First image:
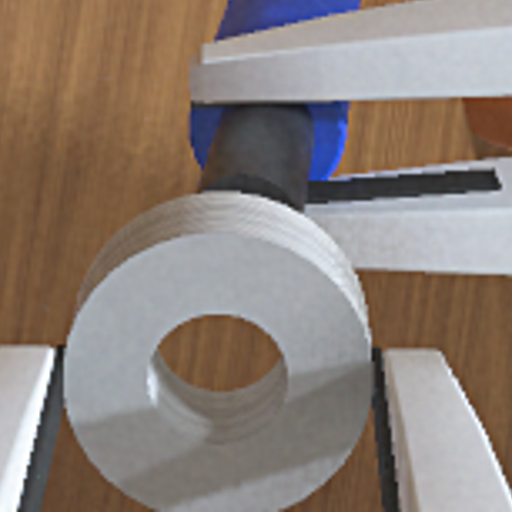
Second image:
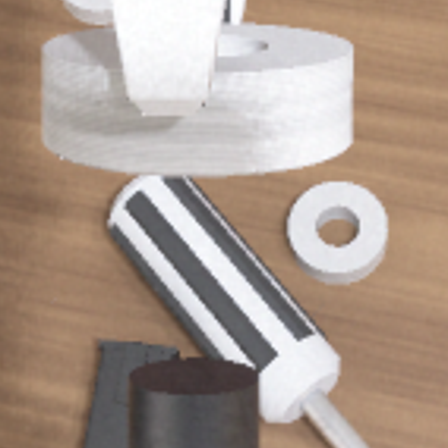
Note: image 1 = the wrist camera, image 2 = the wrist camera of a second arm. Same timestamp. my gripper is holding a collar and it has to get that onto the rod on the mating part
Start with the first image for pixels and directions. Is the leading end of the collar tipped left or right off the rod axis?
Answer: left
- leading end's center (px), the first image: (221, 329)
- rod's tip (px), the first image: (244, 227)
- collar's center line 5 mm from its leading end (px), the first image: (219, 358)
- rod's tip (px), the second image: (194, 375)
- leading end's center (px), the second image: (198, 140)
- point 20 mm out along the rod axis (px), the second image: (197, 151)
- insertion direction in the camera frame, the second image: [-0.02, 1.00, 0.03]
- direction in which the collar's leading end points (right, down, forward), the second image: [-0.01, 0.99, 0.12]
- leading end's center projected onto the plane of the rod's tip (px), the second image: (195, 375)
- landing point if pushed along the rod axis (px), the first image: (244, 227)
